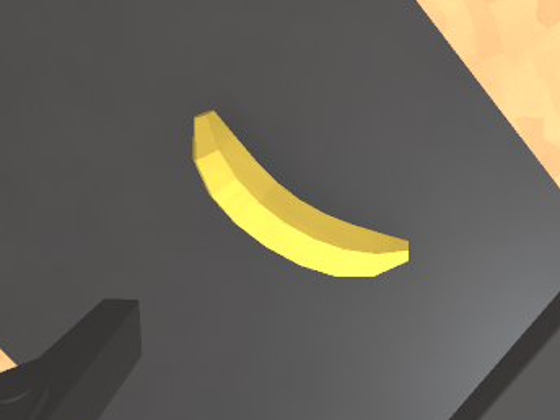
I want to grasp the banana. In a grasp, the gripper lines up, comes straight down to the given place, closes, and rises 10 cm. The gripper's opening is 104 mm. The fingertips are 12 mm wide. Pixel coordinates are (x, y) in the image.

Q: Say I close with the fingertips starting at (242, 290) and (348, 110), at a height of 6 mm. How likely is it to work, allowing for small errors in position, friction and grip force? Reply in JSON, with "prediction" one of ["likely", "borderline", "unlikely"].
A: {"prediction": "likely"}
